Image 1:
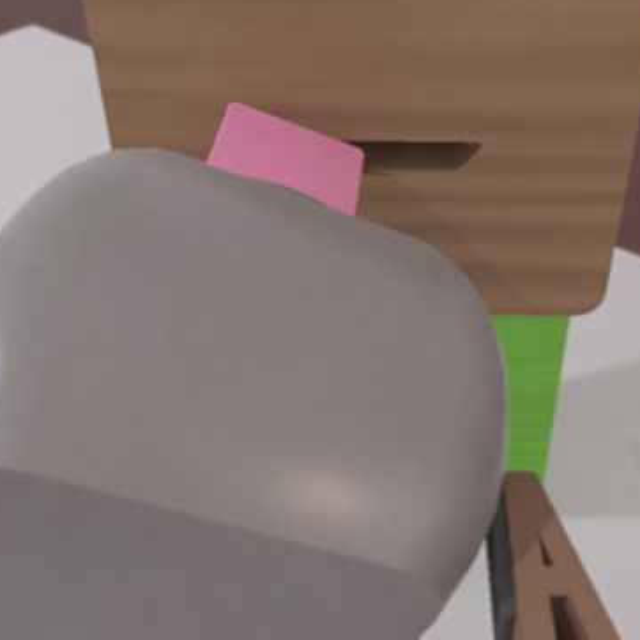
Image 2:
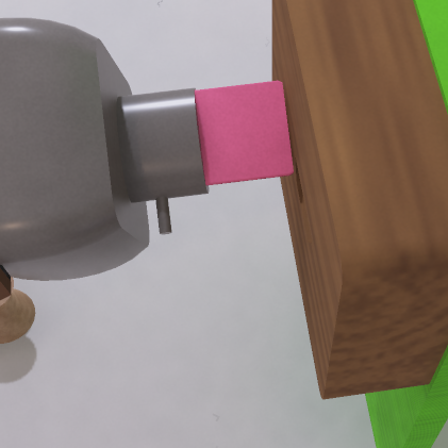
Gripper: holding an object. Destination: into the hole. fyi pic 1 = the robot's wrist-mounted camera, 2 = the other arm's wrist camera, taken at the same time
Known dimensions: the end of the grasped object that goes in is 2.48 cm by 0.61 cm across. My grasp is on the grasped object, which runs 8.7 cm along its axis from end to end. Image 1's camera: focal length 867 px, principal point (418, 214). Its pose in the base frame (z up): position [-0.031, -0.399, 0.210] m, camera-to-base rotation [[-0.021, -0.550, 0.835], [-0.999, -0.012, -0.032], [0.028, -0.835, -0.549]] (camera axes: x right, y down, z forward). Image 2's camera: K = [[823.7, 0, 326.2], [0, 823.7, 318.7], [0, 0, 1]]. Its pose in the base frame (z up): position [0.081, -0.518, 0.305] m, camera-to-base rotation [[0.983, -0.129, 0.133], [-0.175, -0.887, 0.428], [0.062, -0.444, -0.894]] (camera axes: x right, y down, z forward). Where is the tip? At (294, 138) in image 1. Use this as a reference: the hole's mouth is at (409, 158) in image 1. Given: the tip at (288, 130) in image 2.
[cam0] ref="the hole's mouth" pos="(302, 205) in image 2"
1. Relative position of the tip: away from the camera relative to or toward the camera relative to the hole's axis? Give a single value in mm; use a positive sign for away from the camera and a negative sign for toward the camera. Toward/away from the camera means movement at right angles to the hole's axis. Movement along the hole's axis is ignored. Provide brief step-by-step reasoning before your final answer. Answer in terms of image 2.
Image 2: tip at (288, 130), hole at (302, 205)
Image 1: tip at (294, 138), hole at (409, 158)
Let g be the gap along the axis, d the offset away from image 2's camera, and s the offset downward in image 2
s ≈ -19.0 mm
In image 2 it looks 1.5 mm out along the axis: 0.99 g + 0.12 d + 0.01 s = 1.5
In image 1 it looks -20.4 mm across the axis (right is positive): -0.63 d + 0.78 s = -20.4
Solving: g = 0.6 mm, d = 8.9 mm
So: 8.9

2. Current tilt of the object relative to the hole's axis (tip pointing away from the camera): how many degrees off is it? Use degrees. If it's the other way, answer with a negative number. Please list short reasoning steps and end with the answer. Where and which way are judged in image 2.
If it were straight, the object would be seen about 83° from end-on
It's seen about 90° from end-on
Its tail end leans 90 - 83 = 7° away from the camera, so its tip points toward the camera
So: -7

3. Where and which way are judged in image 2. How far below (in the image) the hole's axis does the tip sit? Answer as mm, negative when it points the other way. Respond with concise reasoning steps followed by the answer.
Tip at (288, 130), hole at (302, 205)
Gap along the axis ≈ 0.6 mm
Pushed straight in, it lands at (290, 130)
Its miss has a component of 75.9 px up in the image
Scale that way ≈ 3.99 px/mm
Offset = 75.9 / 3.99 = 19.0 mm
So: -19.0

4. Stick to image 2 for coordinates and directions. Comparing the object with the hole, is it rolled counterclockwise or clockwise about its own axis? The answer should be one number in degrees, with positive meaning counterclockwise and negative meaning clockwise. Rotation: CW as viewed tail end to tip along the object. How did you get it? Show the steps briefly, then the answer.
Across its tip, its midline runs from (282, 87) to (293, 173)
Matched to the hole, that would run from (283, 96) to (293, 166)
So it's rolled about 22° clockwise
So: -22

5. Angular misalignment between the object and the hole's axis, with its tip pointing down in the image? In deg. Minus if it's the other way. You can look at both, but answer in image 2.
-1

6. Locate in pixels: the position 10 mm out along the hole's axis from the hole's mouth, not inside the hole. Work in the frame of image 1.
(410, 187)

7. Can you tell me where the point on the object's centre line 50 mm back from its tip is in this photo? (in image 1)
(239, 349)

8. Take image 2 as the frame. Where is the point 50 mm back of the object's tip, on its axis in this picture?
(94, 153)

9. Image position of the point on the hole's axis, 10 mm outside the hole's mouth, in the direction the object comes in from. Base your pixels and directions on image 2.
(263, 209)

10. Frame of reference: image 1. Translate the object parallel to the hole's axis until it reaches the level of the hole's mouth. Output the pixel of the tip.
(294, 137)
